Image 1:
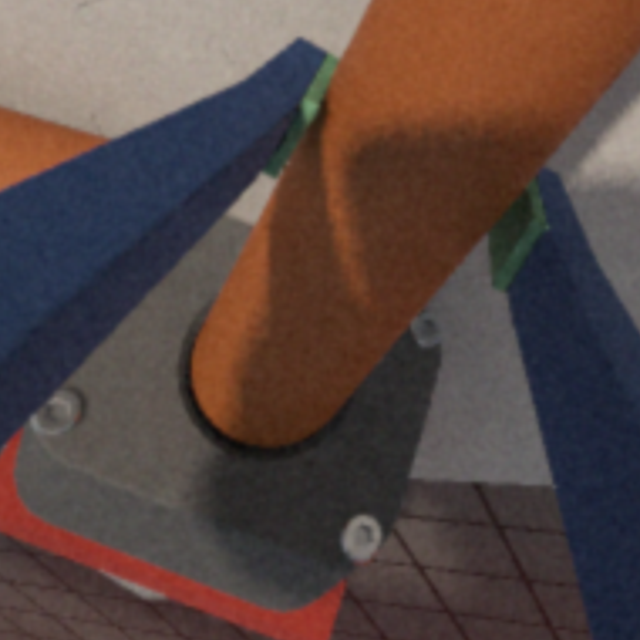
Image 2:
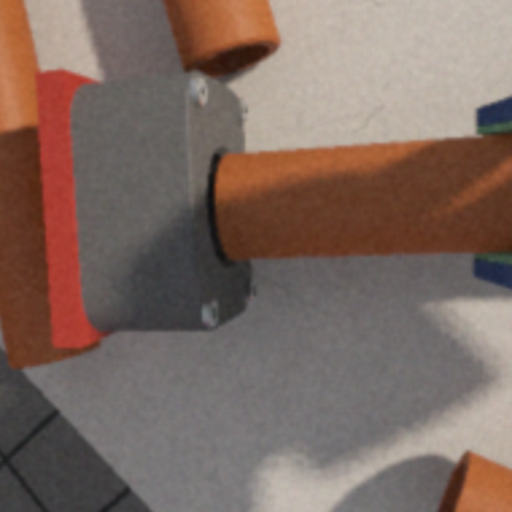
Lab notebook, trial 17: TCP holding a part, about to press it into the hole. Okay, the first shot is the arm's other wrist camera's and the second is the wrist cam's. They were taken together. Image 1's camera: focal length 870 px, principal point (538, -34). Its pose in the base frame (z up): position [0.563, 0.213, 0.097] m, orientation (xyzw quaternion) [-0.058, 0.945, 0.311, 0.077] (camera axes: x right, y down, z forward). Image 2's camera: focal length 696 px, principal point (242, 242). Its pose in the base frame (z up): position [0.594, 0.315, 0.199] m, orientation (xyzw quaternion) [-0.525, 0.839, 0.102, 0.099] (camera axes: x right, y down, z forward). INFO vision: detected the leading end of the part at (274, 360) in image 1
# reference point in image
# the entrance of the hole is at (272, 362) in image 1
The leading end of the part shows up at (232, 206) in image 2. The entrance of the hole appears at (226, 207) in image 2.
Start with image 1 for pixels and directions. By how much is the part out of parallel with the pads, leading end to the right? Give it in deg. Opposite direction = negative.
2
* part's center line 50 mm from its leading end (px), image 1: (368, 220)
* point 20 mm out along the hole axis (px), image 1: (305, 314)
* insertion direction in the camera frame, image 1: [-0.45, 0.67, 0.59]
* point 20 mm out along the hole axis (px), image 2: (301, 203)
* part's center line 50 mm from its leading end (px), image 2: (429, 197)
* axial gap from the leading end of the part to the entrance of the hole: 1.7 mm
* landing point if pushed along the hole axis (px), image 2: (226, 207)
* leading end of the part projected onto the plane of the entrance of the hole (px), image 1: (272, 364)
